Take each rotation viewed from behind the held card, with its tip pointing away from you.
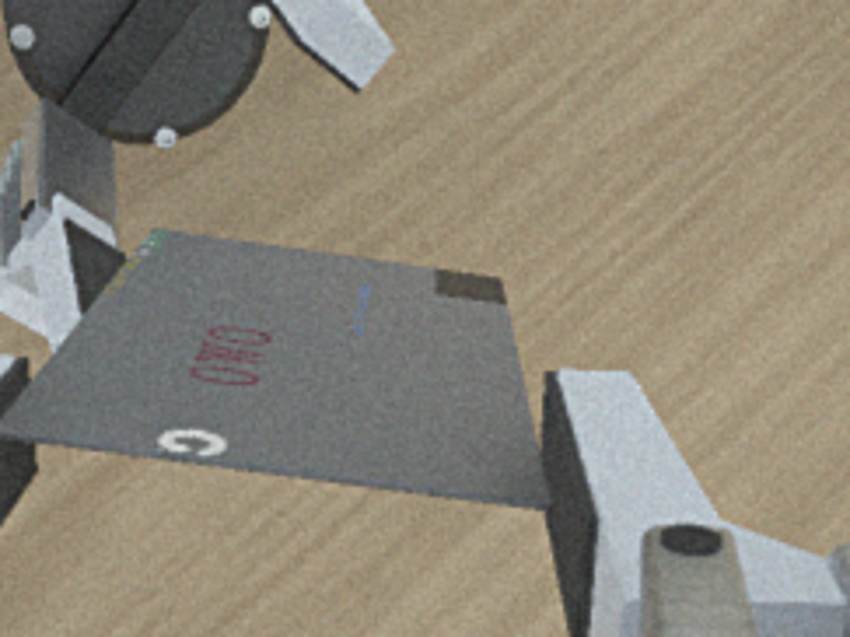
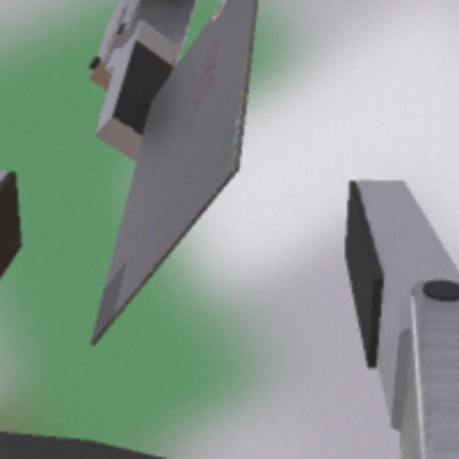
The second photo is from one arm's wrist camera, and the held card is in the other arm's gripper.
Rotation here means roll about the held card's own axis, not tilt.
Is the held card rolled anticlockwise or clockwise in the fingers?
Clockwise
